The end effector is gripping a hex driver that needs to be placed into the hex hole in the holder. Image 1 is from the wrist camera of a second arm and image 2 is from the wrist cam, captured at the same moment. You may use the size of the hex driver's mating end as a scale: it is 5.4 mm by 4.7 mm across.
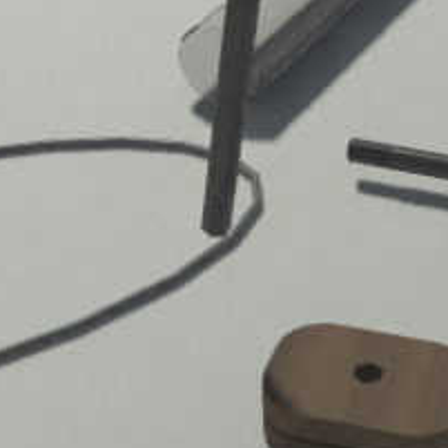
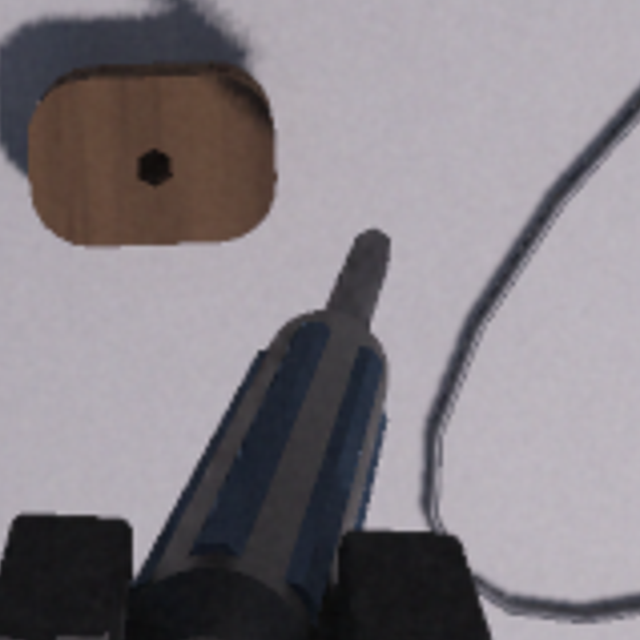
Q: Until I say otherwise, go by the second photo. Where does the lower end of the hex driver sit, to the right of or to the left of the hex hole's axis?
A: Right

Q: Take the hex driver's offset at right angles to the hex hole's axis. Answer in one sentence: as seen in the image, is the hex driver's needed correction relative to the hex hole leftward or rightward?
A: Its needed correction is leftward.

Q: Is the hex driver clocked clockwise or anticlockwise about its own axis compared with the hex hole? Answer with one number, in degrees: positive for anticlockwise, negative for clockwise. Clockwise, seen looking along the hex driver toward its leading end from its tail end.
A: -4.7

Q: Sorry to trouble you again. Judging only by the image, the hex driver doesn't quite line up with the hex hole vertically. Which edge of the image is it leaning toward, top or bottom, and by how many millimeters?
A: Bottom, 5.8 mm

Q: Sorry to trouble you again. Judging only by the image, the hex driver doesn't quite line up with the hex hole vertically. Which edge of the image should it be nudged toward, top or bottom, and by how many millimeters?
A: Top, 5.8 mm

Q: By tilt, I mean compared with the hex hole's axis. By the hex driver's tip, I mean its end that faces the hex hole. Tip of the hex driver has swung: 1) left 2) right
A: 2

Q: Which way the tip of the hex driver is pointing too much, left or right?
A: It points too much to the right.

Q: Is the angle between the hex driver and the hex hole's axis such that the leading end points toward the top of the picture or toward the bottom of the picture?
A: Down

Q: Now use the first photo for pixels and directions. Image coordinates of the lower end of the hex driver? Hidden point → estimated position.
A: [215, 229]

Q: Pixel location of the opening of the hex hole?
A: [368, 373]

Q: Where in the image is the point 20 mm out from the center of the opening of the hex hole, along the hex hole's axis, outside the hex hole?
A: [368, 281]

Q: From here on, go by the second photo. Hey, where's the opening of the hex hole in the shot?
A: [154, 167]

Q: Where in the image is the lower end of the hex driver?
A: [373, 246]

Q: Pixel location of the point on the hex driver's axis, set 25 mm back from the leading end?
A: [356, 291]

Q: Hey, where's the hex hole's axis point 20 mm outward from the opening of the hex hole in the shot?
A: [148, 202]

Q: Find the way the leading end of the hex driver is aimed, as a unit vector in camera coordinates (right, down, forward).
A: [0.19, -0.03, 0.98]

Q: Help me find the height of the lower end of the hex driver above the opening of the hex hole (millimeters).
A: 20.2

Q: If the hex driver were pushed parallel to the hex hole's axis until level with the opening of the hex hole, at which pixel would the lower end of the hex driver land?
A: [360, 207]

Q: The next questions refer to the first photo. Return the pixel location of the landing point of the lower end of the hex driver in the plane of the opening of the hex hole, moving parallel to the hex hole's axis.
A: [220, 319]

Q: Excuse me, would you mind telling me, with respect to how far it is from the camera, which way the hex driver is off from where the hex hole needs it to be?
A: Too far from the camera

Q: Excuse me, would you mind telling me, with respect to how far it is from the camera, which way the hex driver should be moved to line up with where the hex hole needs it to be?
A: Nearer the camera
